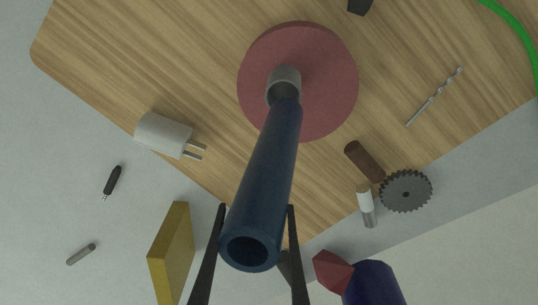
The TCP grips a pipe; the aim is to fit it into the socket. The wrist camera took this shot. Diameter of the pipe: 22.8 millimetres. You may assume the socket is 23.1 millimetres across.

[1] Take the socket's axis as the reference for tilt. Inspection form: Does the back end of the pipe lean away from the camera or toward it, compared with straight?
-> The back end leans 2° toward the camera.
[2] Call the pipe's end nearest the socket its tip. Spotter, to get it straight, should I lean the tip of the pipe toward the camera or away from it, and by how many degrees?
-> Toward the camera, 2°
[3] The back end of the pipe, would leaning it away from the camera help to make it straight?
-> Yes
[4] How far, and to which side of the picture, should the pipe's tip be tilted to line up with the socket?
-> 5° to the left
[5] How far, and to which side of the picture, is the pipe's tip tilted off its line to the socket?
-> 5° to the right
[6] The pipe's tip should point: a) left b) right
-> a
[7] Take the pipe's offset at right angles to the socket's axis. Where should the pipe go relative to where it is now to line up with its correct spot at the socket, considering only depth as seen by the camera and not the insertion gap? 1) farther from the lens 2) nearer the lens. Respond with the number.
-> 2
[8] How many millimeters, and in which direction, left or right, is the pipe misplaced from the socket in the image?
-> 3.1 mm, right
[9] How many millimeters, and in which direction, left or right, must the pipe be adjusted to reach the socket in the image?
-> 3.1 mm, left
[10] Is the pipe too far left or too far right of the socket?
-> right
